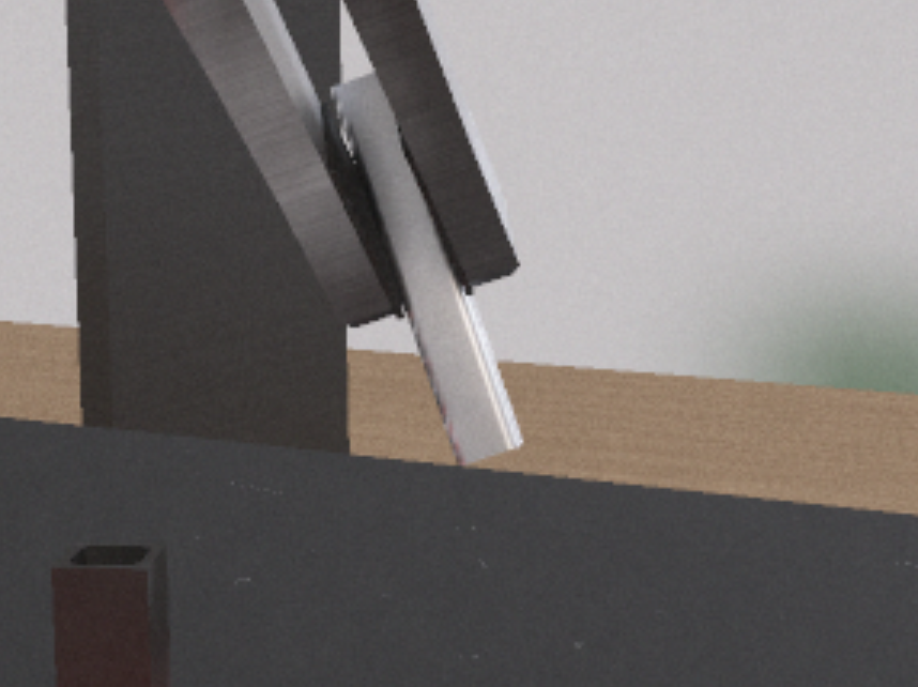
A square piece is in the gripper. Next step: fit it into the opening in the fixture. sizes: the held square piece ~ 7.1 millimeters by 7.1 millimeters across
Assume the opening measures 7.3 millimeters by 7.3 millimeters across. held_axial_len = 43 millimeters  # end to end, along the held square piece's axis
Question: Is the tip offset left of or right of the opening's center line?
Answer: right
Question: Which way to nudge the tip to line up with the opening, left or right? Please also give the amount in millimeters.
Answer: 40 mm left
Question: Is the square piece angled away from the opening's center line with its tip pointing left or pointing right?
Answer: right
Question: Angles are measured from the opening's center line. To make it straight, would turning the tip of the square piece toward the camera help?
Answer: No
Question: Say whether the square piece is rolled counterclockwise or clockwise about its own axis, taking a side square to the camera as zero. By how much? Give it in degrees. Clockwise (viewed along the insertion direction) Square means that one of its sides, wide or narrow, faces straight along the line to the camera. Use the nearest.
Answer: 7° clockwise
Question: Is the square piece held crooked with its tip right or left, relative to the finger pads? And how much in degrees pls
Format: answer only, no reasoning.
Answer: 0°
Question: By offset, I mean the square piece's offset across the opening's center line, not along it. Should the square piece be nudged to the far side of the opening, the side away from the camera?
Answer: No
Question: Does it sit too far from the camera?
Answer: Yes.
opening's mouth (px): [110, 555]
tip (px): [491, 454]
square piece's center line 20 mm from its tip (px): [431, 279]
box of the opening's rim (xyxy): [66, 545, 152, 565]
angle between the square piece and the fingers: 39°
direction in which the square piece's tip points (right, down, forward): [0.32, 0.95, -0.05]
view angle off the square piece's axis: 86°
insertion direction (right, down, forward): [0.02, 0.99, 0.14]
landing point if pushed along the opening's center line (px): [491, 506]
